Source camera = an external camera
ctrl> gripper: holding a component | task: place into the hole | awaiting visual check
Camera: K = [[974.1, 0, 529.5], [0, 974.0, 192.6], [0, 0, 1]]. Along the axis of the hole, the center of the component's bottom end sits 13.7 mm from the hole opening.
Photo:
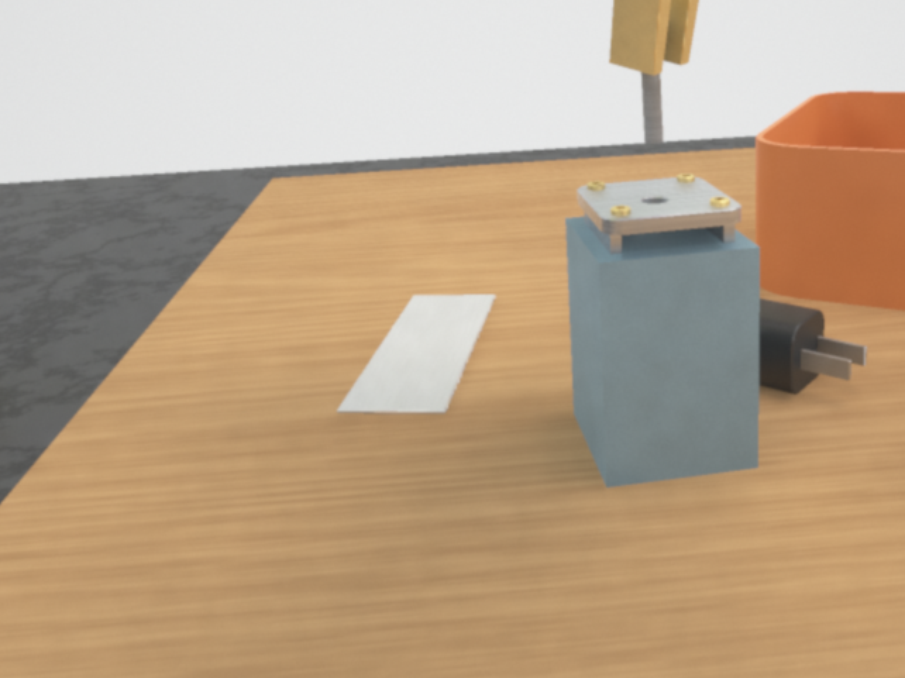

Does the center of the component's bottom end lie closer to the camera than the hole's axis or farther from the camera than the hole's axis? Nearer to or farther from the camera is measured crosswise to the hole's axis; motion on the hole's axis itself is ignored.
Farther
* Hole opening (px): (654, 200)
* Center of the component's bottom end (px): (653, 140)
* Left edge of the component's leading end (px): (644, 141)
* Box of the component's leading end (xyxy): [644, 138, 663, 143]
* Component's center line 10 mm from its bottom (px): (652, 106)
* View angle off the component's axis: 75°
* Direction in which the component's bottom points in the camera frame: [0.08, 0.95, 0.30]
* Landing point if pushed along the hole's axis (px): (654, 188)
